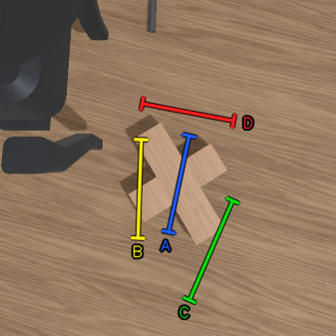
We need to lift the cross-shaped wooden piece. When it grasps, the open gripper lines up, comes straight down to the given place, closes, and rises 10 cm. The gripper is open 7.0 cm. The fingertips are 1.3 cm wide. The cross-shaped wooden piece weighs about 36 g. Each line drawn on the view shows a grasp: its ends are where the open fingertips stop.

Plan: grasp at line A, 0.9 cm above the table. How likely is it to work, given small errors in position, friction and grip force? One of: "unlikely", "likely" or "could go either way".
likely
